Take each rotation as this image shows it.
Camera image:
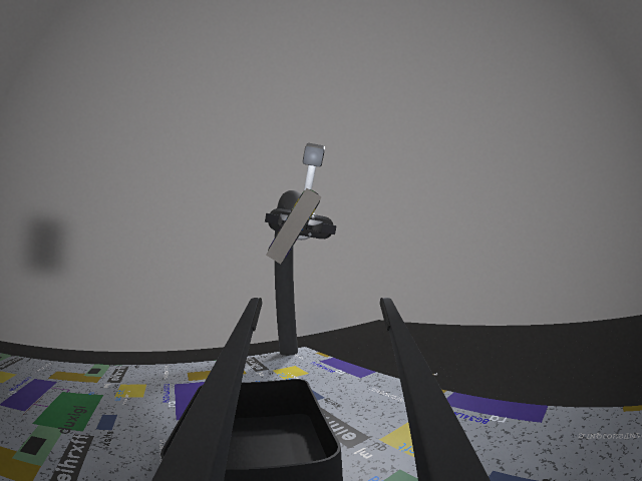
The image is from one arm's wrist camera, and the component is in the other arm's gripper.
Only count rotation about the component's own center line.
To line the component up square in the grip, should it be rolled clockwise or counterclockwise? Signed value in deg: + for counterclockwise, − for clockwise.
21.3
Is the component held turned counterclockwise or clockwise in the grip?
Clockwise
